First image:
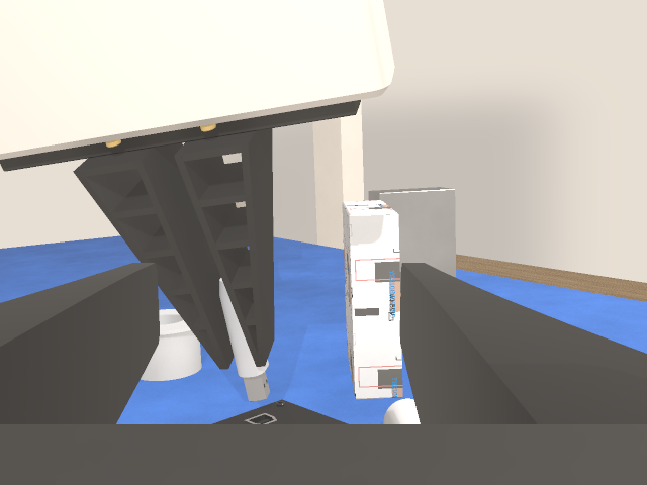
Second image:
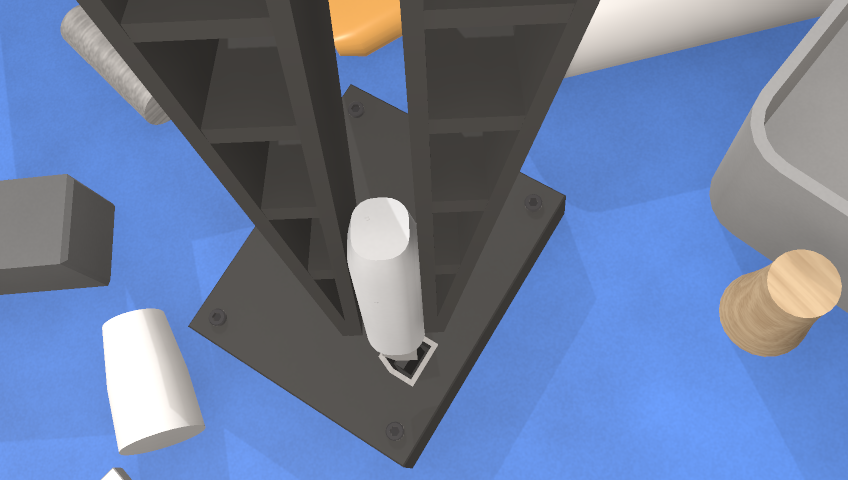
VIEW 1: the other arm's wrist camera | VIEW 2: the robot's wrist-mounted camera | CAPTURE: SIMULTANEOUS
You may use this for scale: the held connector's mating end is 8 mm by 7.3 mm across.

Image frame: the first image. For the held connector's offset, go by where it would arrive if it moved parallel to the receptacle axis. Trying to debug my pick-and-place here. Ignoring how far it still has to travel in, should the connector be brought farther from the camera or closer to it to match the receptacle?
Farther
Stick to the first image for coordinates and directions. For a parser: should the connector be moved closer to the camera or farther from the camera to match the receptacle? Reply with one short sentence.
It should be moved farther from the camera.
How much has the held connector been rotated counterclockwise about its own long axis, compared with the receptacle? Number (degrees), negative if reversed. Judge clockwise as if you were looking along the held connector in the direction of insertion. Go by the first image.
35
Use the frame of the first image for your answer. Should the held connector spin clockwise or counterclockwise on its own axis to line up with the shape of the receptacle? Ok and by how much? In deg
35° clockwise
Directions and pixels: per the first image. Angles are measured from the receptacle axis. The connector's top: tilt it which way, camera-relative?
Away from the camera.
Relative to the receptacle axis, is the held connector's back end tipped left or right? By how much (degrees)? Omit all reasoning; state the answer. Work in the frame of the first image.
9° left
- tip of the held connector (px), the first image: [259, 396]
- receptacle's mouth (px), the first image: [262, 419]
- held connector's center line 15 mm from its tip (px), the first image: [252, 363]
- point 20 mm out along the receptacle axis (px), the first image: [259, 373]
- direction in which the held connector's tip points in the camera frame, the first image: [0.18, 0.94, 0.27]
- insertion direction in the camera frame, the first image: [0.04, 0.99, 0.14]
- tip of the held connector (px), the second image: [399, 342]
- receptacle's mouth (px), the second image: [406, 353]
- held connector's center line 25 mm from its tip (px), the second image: [391, 297]
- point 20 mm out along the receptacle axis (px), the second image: [390, 338]
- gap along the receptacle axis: 10.4 mm
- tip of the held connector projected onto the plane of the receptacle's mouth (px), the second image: [407, 350]
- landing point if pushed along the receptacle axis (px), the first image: [261, 420]
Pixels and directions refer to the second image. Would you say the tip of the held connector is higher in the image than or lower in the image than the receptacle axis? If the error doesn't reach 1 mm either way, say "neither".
neither
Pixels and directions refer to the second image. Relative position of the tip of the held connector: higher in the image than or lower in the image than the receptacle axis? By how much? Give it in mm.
0.8 mm higher
